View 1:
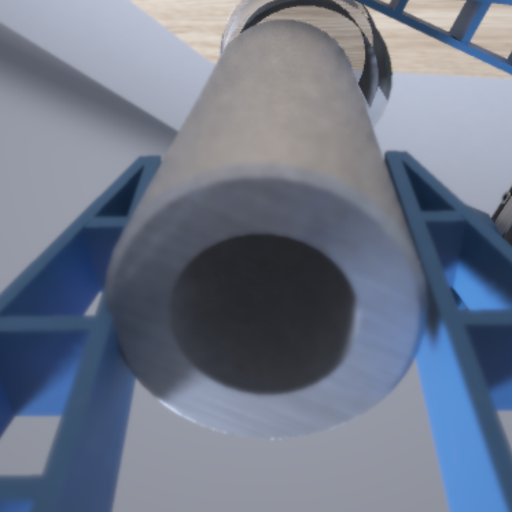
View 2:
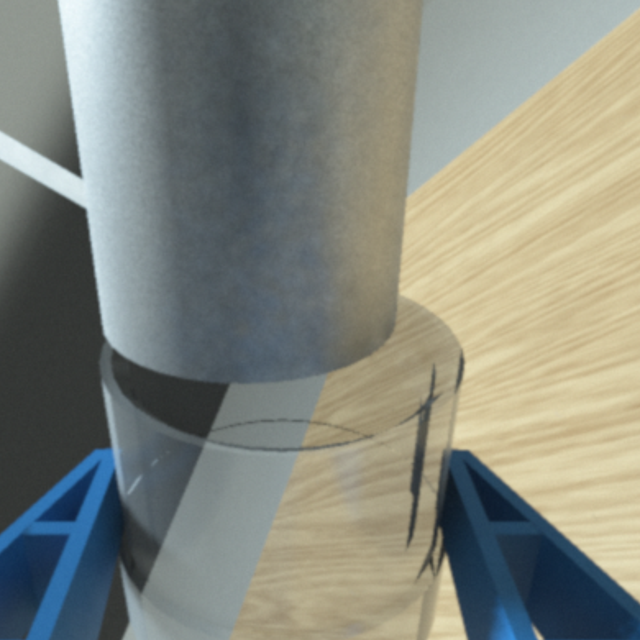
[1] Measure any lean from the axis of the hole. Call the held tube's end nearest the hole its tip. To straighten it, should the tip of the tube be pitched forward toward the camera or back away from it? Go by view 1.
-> The tip should be pitched forward toward the camera.
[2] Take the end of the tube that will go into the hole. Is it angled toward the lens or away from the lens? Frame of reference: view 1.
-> Away from the lens
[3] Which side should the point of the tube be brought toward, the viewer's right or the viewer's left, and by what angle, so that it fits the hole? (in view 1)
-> The viewer's left, 2.5°
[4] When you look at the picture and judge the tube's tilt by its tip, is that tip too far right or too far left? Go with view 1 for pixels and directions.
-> The tip is too far right.
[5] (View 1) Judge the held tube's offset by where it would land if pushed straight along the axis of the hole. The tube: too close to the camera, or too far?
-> Too far
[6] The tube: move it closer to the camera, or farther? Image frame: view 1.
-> Closer
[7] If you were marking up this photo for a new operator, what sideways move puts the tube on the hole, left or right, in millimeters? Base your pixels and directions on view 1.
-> Right, 6.1 mm
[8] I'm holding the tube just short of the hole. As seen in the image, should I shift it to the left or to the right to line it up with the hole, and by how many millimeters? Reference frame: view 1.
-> To the right, 6.1 mm
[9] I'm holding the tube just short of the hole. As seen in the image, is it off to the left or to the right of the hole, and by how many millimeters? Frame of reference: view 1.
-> To the left, 6.1 mm
